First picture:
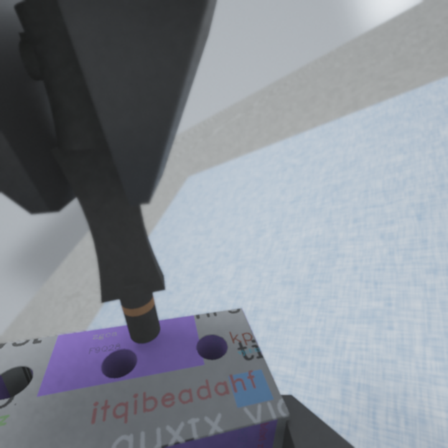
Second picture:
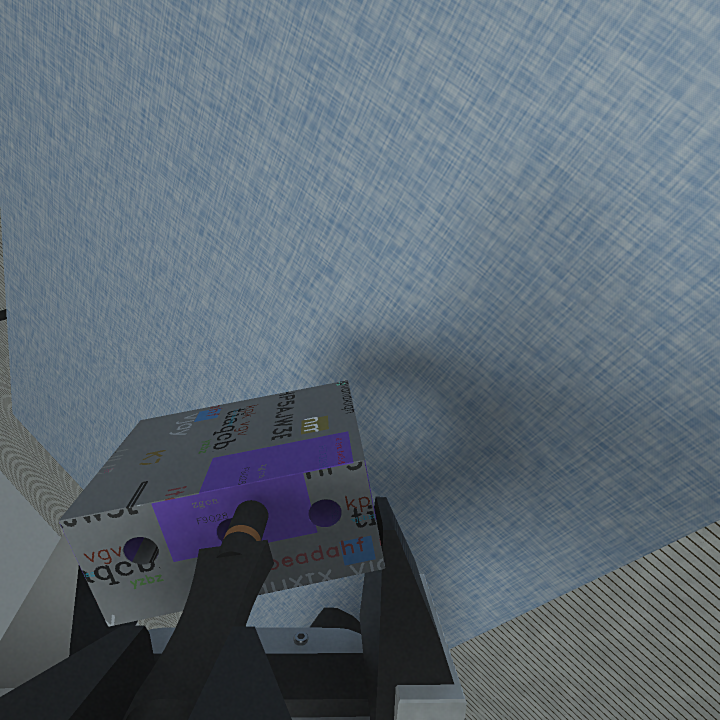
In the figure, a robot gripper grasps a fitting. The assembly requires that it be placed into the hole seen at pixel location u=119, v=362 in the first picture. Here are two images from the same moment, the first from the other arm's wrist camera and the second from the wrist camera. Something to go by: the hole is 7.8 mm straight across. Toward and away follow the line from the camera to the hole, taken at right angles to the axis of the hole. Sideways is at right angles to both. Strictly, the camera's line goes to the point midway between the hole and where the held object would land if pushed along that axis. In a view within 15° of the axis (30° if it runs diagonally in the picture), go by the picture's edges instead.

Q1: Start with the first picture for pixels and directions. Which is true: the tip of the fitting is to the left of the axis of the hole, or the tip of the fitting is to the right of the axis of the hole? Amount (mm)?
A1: right, 6.8 mm
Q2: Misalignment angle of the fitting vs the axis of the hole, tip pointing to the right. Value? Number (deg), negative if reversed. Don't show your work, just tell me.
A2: 6
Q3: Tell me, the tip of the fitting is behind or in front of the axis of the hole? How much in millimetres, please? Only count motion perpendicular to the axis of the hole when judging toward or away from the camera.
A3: behind, 4.8 mm
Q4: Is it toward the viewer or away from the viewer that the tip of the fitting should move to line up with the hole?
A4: toward
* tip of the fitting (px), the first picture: [145, 332]
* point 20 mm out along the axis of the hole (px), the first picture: [107, 293]
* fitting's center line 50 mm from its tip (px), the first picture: [91, 120]
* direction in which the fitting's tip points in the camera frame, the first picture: [0.07, 0.90, 0.44]
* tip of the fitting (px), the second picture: [252, 513]
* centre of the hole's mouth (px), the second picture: [233, 532]
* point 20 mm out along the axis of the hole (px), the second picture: [217, 600]
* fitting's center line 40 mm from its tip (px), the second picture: [189, 686]
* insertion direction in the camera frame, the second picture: [-0.10, -0.32, 0.94]
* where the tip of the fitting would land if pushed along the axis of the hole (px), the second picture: [253, 507]
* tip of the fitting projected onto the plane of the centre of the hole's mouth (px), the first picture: [146, 339]
